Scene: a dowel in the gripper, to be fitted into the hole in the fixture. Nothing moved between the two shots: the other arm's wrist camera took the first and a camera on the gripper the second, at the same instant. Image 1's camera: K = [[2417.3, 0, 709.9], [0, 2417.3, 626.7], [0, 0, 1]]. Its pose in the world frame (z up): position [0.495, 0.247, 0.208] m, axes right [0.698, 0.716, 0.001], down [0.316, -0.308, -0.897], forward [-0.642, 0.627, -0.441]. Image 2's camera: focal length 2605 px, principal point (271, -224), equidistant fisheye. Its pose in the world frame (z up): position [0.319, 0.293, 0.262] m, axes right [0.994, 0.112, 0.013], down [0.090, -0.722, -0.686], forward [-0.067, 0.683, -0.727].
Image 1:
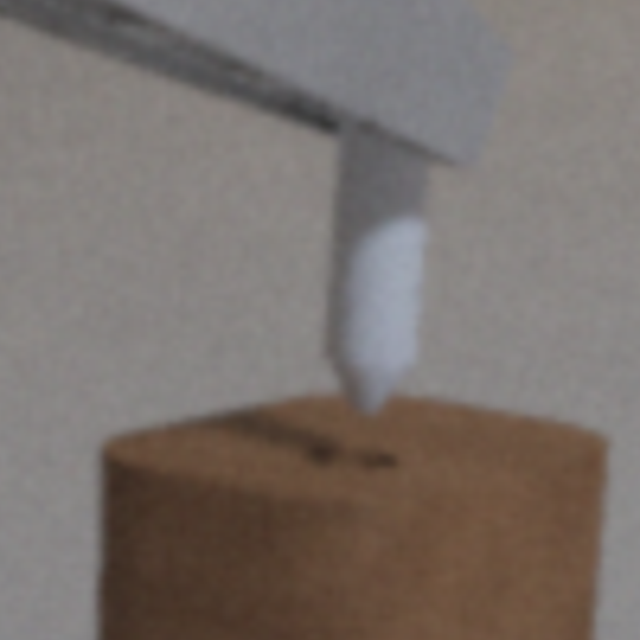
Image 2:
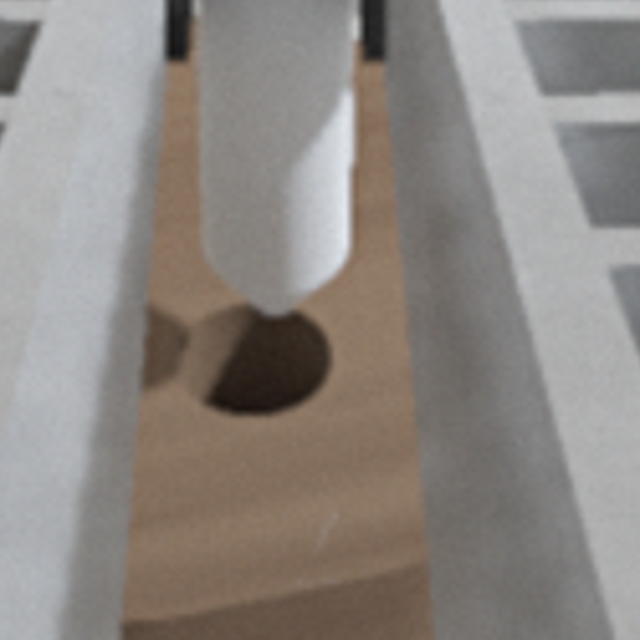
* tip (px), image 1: (364, 409)
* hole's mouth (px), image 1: (349, 458)
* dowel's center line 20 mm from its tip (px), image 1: (380, 206)
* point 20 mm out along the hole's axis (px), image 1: (360, 256)
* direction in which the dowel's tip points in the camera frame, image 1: [-0.12, 0.95, 0.29]
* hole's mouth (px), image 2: (254, 358)
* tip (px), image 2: (274, 301)
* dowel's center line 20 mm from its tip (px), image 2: (275, 65)
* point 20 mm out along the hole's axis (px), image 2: (240, 133)
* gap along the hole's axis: 5.1 mm
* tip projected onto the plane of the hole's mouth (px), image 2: (277, 355)
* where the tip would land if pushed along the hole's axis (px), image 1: (361, 460)

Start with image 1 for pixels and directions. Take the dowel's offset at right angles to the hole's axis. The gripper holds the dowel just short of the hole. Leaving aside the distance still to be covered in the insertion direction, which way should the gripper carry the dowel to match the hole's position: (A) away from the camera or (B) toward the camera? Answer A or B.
A

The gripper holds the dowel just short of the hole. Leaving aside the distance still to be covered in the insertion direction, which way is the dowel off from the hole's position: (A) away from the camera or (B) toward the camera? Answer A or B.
B

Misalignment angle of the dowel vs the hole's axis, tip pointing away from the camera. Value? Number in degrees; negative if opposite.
1.5

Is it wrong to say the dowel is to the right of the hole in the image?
No

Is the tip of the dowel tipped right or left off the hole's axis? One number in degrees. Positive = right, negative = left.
-1.4

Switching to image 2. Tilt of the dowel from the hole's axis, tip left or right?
left

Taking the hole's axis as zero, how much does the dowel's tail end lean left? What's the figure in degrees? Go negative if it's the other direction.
-2.0
